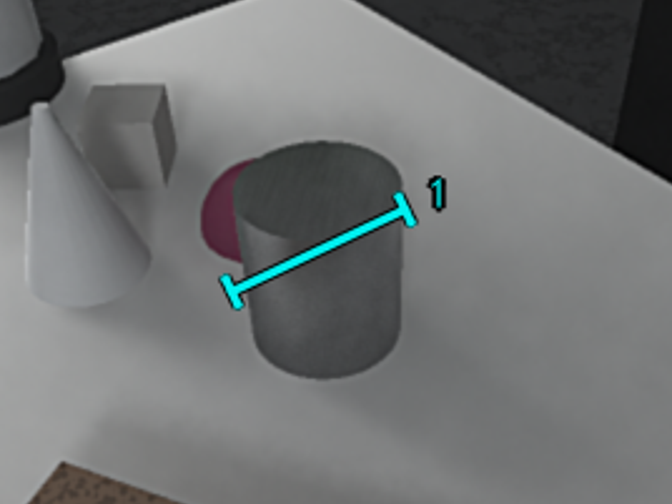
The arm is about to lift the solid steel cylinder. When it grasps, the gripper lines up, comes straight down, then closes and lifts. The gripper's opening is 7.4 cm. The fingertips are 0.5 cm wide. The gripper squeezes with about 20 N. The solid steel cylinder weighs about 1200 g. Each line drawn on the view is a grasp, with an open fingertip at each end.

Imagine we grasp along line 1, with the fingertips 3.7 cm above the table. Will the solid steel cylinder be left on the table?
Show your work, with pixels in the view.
Open fingertips: (231, 291) and (404, 209)
Way in: clear.
The fingers overlap it by 2.5 cm from their tips.
Width at the pads: 5.6 cm
Once gripped, the pads press on it head-on.
Weight: about 1200 g
Center of mass: (322, 261), 0.1 cm horizontally from the middle of where it's gripped
The pads can hold that.
Answer: No.
